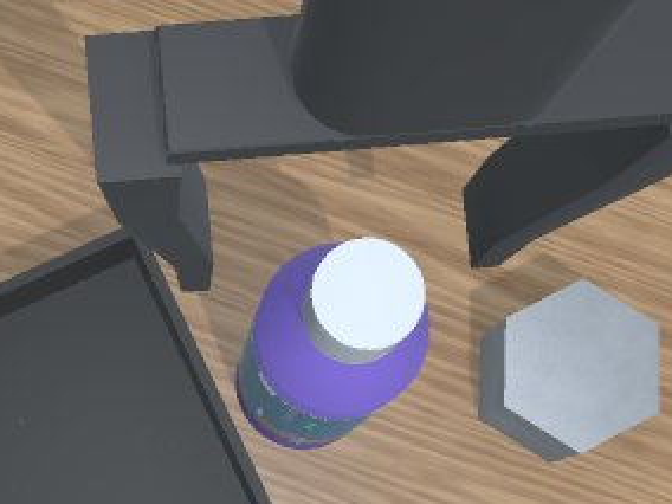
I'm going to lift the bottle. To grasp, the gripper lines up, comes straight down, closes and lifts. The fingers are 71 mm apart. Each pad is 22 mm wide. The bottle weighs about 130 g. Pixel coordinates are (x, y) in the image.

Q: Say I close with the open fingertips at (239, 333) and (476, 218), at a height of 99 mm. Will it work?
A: Yes
